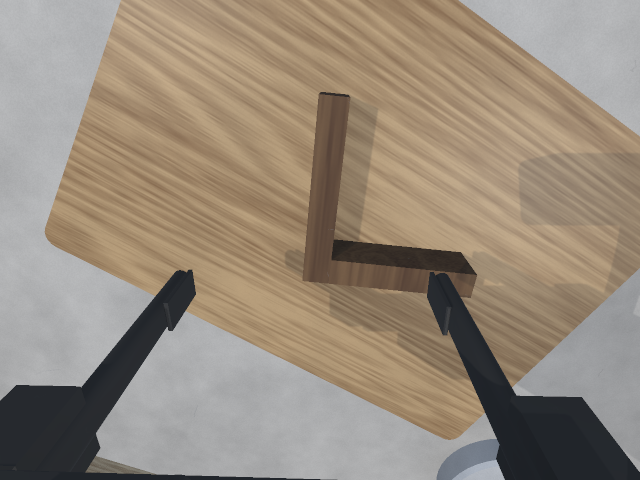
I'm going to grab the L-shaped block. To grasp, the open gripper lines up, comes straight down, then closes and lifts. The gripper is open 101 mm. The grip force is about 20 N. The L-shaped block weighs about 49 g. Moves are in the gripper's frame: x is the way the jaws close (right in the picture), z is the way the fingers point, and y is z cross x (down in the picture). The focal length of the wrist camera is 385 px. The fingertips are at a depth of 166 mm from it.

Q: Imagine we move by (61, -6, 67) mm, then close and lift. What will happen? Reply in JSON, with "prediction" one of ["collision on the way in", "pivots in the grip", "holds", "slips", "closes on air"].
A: {"prediction": "collision on the way in"}

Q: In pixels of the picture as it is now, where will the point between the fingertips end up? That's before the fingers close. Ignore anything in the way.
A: (420, 218)

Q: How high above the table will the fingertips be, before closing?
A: 9 mm

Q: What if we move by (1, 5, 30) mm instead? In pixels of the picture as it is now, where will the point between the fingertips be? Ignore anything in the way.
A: (315, 261)

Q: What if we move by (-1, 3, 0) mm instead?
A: (308, 288)

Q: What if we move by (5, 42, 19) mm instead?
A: (322, 336)

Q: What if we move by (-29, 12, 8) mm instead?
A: (250, 296)

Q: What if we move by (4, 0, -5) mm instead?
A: (318, 288)

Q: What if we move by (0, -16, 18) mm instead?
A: (311, 233)

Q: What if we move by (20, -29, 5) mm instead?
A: (356, 216)

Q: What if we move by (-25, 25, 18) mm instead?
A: (264, 307)
